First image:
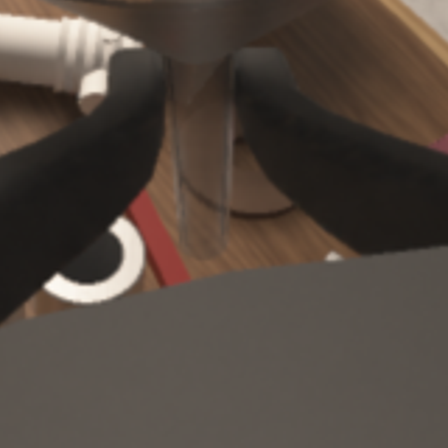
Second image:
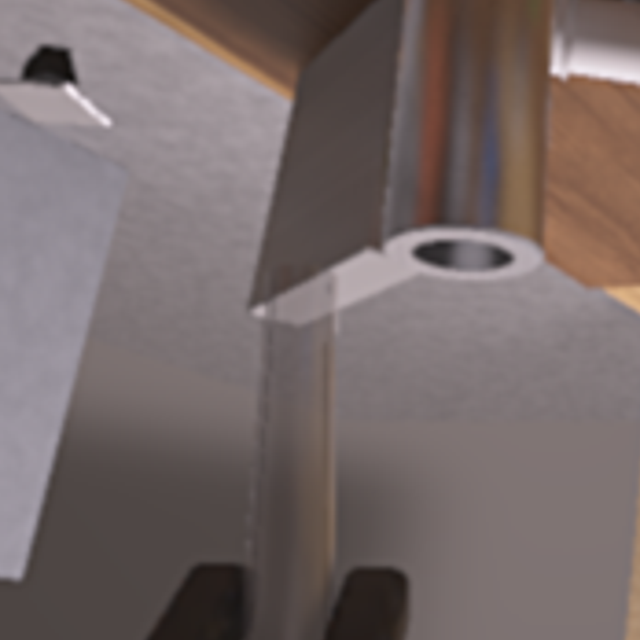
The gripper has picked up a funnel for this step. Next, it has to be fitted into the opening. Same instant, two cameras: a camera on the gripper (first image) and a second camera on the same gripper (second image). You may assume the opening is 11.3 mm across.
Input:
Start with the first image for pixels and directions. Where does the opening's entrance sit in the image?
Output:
(87, 253)
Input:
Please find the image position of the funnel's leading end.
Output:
(203, 239)
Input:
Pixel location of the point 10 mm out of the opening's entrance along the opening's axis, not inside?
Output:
(86, 216)
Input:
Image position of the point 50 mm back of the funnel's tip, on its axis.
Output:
(196, 11)
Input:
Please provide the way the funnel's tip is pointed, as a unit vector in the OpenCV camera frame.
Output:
[0.09, 0.70, 0.71]
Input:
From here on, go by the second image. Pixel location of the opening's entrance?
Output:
(462, 256)
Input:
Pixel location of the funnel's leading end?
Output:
(301, 275)
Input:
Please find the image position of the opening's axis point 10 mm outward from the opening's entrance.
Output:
(456, 345)
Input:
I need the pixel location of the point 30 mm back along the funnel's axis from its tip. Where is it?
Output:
(290, 559)
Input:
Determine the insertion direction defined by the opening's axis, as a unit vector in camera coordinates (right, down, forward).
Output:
[0.04, -0.94, 0.33]
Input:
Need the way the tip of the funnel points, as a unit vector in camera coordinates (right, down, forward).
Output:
[-0.04, -0.93, 0.37]
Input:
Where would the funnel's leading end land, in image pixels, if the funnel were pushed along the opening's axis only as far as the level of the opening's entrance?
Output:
(304, 251)
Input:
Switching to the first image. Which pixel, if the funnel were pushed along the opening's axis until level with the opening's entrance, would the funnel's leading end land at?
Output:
(202, 249)
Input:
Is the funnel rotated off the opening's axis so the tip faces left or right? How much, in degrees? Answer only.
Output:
Right, 5°
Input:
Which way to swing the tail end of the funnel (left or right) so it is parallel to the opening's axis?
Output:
Right
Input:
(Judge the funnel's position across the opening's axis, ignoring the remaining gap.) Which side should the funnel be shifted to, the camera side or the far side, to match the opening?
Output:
The camera side, 1.7 mm.
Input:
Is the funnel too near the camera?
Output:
No
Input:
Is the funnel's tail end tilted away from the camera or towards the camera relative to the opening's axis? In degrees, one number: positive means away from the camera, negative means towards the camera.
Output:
-3
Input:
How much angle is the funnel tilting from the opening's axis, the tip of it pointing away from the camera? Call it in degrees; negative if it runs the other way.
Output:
3
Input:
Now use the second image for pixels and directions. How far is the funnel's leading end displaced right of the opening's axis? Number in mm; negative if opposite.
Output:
-17.1
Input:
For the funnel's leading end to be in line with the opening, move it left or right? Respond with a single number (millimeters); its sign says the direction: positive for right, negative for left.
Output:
17.1
